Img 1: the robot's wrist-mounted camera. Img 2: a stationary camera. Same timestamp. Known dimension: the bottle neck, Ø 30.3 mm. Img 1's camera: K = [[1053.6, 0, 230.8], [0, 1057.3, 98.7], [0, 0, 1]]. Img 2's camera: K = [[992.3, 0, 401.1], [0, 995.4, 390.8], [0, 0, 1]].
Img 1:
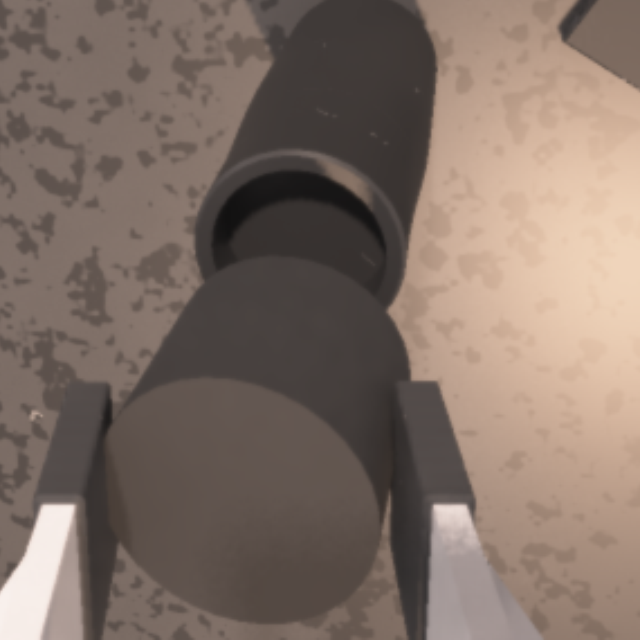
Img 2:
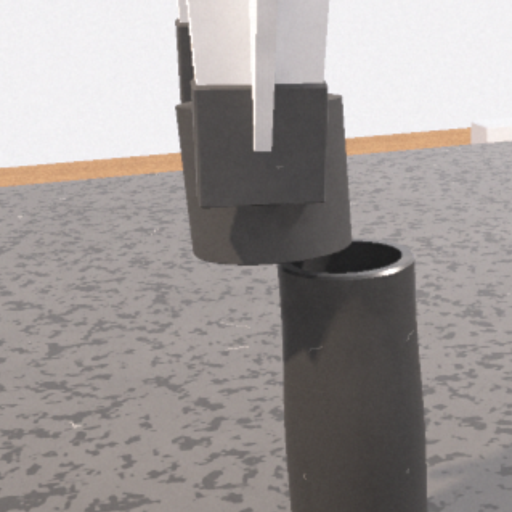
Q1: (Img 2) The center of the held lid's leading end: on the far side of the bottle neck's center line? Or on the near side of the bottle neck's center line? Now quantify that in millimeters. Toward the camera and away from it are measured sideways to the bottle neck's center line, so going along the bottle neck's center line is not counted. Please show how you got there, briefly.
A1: Img 2: leading end at [273, 246], bottle neck at [346, 256]
Img 1: leading end at [290, 363], bottle neck at [297, 252]
Let g be the gap along the axis, d the offset away from img 2's camera, and s the offset to the right in img 2
s ≈ -15.5 mm
In img 2 it looks 2.8 mm out along the axis: 0.96 g + 0.28 d + 0.01 s = 2.8
In img 1 it looks 4.1 mm across the axis (right is positive): -0.99 d - 0.14 s = 4.1
Solving: g = 3.6 mm, d = -1.9 mm
Final answer: near side, 1.9 mm
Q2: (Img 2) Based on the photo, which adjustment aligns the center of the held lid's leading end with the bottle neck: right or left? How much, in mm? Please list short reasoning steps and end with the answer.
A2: Leading end at [273, 246], bottle neck at [346, 256]
Gap along the axis ≈ 3.7 mm
Pushed straight on, it lands at [274, 263]
Its miss has a component of 71.6 px left
Scale that way ≈ 4.61 px/mm
Offset = 71.6 / 4.61 = 15.5 mm
Final answer: right, 15.5 mm
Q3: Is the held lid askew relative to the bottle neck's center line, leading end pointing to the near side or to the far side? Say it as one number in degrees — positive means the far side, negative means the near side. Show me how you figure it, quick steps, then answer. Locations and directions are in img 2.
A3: If it were straight, the held lid would be seen about 74° from end-on
It's seen about 78° from end-on
Its back end leans 78 - 74 = 4° to the far side, so its leading end points to the near side
Final answer: -4
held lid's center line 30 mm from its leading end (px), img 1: [234, 504]
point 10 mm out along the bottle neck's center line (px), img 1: [286, 286]
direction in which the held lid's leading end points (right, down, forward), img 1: [0.27, -0.32, 0.91]
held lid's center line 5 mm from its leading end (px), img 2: [271, 223]
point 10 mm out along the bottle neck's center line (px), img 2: [343, 211]
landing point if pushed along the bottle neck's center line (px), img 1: [294, 349]
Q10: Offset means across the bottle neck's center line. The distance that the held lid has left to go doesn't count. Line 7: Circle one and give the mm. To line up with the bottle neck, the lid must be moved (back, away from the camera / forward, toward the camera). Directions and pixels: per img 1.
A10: Forward, toward the camera, 15.2 mm
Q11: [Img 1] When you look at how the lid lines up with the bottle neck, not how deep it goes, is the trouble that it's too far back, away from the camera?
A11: Yes
